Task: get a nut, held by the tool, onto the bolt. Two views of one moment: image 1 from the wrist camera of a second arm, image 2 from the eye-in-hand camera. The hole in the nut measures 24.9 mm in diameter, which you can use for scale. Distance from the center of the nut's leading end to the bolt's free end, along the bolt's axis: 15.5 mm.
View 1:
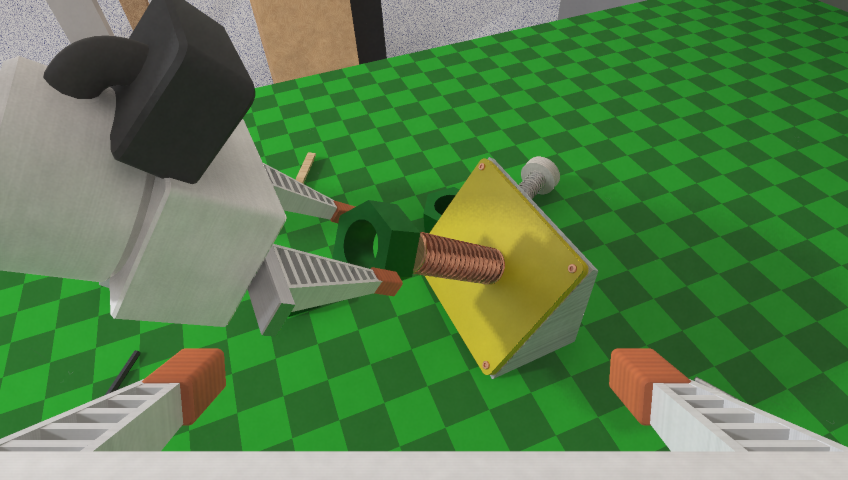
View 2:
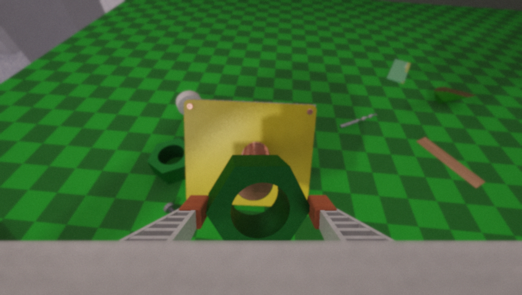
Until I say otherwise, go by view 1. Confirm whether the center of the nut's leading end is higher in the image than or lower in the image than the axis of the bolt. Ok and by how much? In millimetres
Higher, 0.6 mm

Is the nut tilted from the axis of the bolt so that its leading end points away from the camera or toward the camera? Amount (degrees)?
Away, 9 degrees

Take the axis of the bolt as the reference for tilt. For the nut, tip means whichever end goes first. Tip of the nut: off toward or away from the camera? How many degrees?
Away, 9°

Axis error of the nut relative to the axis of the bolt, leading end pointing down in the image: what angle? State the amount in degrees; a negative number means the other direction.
-5

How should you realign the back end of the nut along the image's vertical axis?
Tilt it up

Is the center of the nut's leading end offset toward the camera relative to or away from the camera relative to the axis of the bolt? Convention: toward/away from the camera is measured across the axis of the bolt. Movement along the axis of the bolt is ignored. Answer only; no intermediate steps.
Toward

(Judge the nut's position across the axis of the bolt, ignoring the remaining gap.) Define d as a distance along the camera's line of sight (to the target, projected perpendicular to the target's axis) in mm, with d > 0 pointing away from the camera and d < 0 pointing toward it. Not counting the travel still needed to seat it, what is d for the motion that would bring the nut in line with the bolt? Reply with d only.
1.2
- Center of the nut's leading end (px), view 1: (389, 246)
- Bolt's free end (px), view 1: (411, 251)
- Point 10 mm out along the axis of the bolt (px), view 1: (396, 249)
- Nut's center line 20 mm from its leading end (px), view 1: (360, 244)
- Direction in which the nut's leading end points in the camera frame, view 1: [0.65, 0.05, 0.76]
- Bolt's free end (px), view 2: (253, 182)
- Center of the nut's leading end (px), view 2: (253, 191)
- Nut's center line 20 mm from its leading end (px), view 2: (260, 210)
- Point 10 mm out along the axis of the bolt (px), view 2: (252, 189)
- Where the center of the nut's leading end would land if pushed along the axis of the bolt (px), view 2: (254, 180)
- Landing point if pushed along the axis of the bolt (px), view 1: (412, 250)
